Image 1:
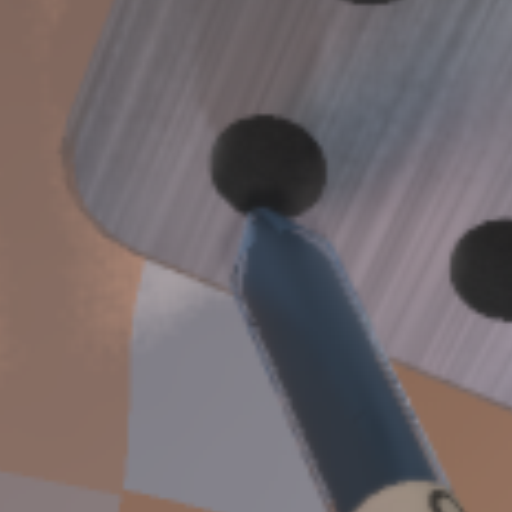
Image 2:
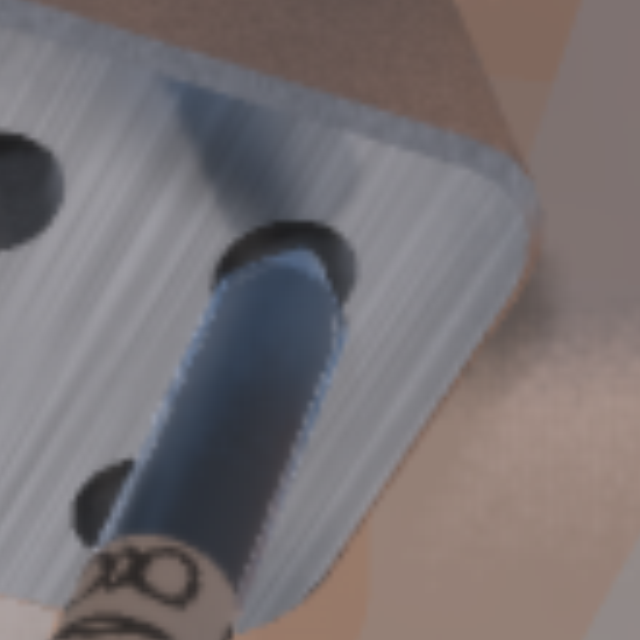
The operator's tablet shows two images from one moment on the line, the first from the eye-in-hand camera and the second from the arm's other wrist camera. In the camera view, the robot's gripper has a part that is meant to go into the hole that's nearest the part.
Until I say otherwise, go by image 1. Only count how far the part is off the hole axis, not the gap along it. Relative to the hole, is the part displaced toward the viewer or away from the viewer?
Away from the viewer
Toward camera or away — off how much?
3 mm away from the camera.
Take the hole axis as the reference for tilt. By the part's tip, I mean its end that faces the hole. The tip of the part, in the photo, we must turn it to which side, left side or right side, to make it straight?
right
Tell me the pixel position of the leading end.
(259, 218)
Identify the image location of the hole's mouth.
(268, 168)
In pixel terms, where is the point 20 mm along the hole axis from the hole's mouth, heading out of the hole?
(223, 296)
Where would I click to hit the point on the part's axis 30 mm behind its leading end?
(371, 462)
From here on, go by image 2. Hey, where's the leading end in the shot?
(302, 262)
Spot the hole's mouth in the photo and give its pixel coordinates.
(284, 278)
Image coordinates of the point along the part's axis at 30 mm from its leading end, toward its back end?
(189, 528)
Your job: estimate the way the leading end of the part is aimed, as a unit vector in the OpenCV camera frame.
[0.32, -0.45, 0.84]
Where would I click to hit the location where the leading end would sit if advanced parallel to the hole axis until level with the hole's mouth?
(295, 239)
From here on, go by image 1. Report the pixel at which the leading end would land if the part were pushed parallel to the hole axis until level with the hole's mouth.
(264, 203)
